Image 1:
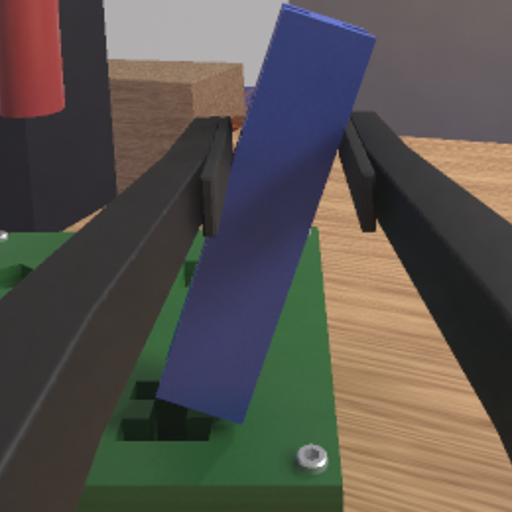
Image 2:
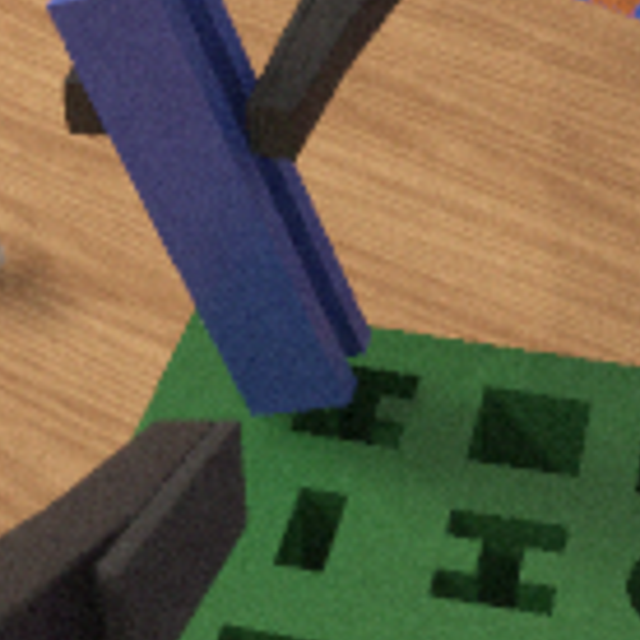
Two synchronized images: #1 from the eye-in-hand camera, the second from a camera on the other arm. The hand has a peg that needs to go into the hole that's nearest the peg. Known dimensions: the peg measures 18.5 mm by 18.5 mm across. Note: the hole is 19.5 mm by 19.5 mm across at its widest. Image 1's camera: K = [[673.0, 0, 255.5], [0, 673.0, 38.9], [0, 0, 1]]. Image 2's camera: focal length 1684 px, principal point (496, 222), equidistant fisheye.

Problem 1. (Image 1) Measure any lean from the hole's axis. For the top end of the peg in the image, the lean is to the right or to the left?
right
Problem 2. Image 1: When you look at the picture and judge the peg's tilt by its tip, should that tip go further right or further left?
The tip should go further right.
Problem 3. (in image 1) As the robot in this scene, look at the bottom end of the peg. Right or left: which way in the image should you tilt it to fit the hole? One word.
right
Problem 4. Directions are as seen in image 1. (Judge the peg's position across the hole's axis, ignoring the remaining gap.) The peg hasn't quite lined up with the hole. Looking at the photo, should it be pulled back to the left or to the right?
It should be pulled back to the left.
